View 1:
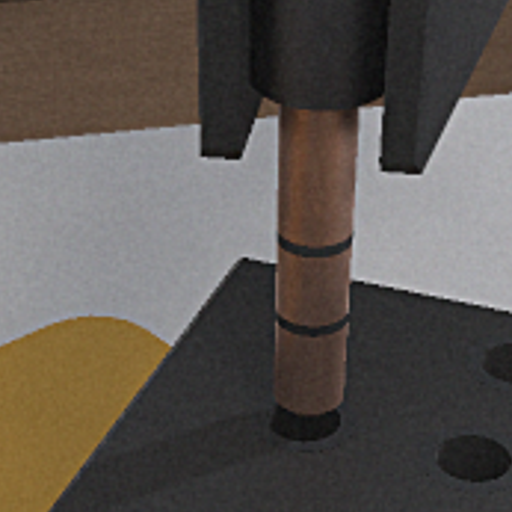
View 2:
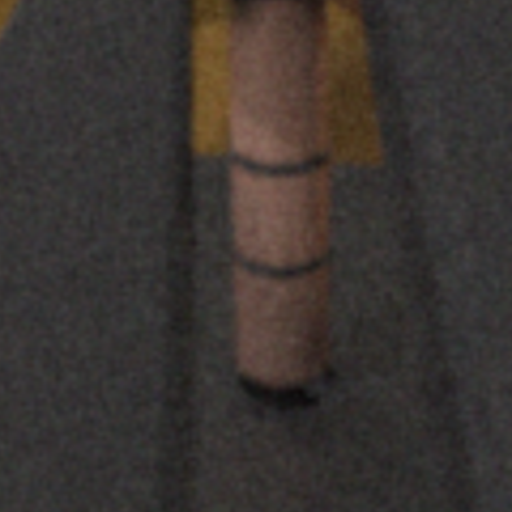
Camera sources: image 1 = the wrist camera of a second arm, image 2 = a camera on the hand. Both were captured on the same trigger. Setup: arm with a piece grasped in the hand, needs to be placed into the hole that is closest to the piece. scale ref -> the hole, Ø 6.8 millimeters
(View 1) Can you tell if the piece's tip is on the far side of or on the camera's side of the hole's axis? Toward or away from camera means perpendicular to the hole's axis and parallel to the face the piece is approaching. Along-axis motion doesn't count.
Far side
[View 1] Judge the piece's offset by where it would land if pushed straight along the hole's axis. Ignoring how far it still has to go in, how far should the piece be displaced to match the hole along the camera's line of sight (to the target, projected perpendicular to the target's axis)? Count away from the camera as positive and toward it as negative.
-0.7 mm
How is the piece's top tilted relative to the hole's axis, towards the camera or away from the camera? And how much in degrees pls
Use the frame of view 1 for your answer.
0°
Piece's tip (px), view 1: (308, 402)
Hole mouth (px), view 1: (303, 419)
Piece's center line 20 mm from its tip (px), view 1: (316, 199)
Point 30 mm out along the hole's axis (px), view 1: (315, 101)
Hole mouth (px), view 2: (288, 380)
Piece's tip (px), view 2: (284, 369)
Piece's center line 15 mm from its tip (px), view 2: (281, 174)
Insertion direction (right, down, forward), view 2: [0.02, 0.92, 0.39]
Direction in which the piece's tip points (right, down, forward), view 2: [0.02, 0.92, 0.39]
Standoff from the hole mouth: 1.4 mm
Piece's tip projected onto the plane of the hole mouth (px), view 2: (284, 387)
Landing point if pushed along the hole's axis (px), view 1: (307, 415)
